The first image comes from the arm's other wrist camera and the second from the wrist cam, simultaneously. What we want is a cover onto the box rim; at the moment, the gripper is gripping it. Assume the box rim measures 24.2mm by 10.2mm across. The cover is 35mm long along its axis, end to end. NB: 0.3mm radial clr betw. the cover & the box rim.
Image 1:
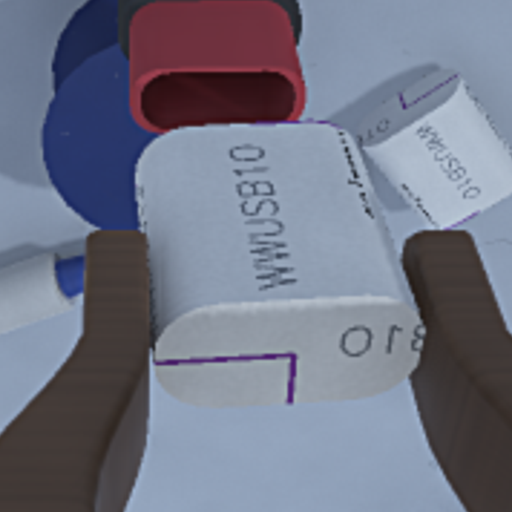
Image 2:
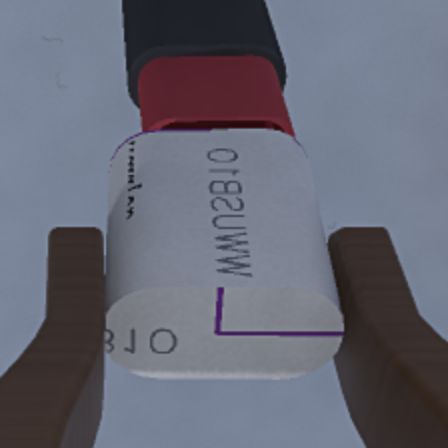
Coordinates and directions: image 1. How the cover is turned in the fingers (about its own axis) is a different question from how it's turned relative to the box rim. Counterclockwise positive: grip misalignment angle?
+2°
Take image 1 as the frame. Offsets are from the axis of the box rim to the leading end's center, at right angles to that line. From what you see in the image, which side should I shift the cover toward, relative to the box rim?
The left
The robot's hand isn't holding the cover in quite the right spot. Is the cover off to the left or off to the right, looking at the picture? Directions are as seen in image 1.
It's off to the right.
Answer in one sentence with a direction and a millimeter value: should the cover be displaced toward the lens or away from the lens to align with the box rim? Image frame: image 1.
It should be displaced 4 mm toward the lens.
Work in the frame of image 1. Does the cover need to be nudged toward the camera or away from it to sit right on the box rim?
Toward it
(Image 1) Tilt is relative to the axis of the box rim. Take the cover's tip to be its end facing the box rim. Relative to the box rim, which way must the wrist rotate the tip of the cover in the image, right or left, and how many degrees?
Right, 3 degrees
